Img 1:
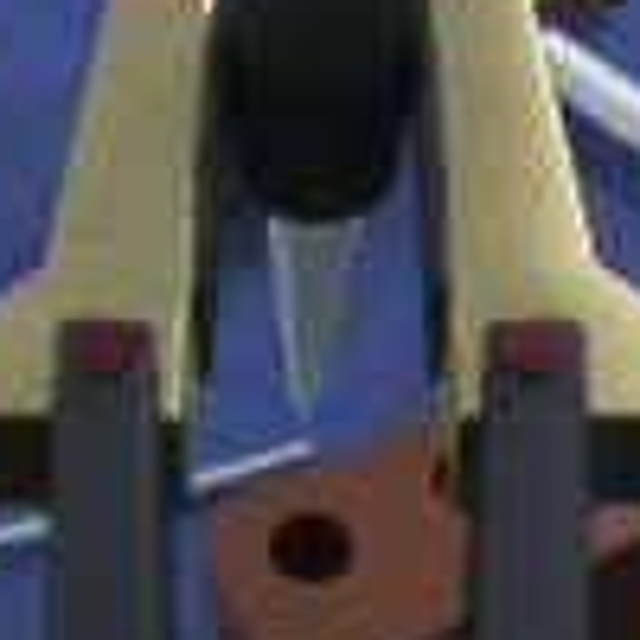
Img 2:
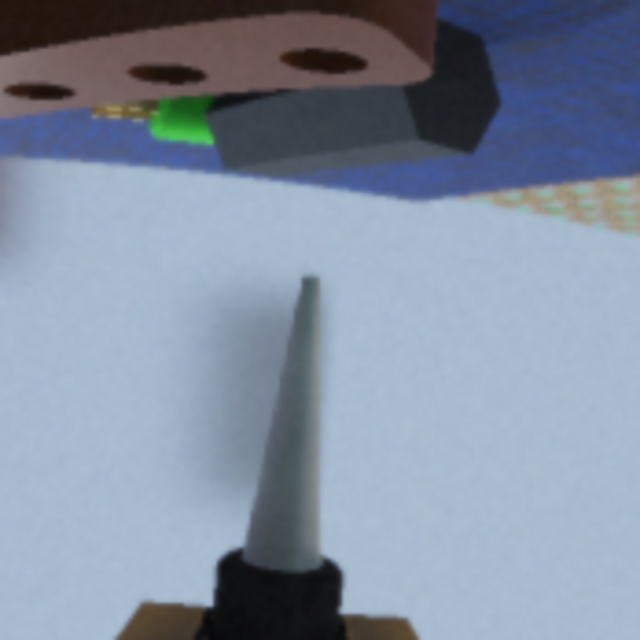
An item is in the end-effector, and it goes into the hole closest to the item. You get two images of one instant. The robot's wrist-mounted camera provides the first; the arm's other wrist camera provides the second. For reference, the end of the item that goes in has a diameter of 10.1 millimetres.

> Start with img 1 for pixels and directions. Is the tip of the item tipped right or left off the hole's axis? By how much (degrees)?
left, 2 degrees

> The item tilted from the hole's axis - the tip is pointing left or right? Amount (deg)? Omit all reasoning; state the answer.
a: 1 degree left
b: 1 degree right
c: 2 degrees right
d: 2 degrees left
d

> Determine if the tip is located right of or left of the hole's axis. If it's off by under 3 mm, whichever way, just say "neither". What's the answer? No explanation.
neither
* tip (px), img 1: (304, 406)
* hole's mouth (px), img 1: (311, 547)
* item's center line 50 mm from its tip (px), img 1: (320, 48)
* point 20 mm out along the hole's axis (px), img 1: (310, 448)
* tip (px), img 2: (311, 276)
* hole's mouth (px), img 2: (324, 61)
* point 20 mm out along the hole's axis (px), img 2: (310, 219)
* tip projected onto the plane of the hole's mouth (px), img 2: (329, 63)
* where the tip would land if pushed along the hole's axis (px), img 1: (306, 543)

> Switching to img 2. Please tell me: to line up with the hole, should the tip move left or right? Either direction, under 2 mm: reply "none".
none
